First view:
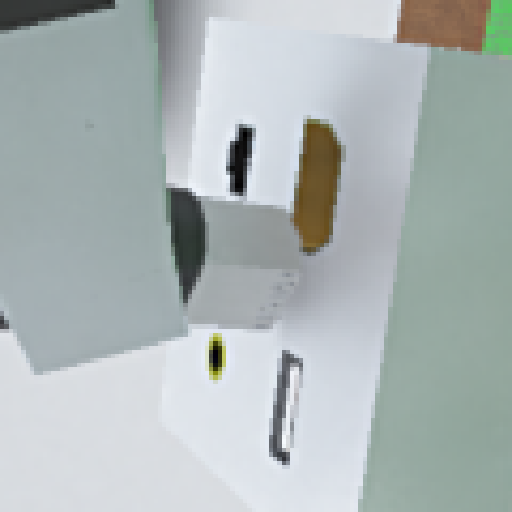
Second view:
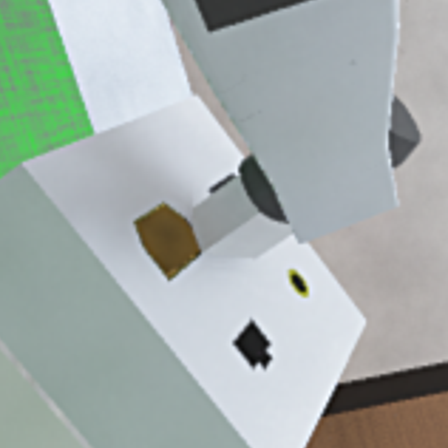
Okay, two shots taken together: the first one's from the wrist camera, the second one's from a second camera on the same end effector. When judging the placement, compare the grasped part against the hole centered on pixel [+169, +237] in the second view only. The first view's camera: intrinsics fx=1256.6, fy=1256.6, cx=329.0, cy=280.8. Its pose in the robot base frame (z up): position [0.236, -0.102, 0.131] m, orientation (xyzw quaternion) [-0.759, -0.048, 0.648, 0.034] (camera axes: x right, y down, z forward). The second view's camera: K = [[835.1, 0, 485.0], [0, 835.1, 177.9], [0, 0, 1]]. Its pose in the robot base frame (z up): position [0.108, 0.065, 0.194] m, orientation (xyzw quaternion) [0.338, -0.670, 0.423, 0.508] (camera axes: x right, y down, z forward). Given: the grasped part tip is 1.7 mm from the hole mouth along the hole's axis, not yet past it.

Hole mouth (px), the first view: (316, 188)
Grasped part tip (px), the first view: (276, 276)
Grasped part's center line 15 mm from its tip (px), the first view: (190, 267)
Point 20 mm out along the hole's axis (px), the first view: (195, 178)
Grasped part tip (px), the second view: (220, 234)
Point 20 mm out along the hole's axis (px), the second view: (241, 188)
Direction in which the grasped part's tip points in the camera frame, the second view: [-0.81, 0.53, 0.25]
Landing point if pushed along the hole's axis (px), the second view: (215, 237)
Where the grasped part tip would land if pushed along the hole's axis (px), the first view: (285, 276)

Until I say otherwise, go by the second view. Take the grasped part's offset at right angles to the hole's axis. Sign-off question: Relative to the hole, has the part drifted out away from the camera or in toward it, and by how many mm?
Out away from the camera, 16 mm

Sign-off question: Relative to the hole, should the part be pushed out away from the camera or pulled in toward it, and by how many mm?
In toward the camera, 16 mm

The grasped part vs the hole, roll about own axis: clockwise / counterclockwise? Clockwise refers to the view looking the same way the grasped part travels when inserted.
Clockwise

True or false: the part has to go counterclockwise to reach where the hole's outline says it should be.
True.

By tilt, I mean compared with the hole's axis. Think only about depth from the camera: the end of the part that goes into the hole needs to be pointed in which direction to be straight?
Toward the camera
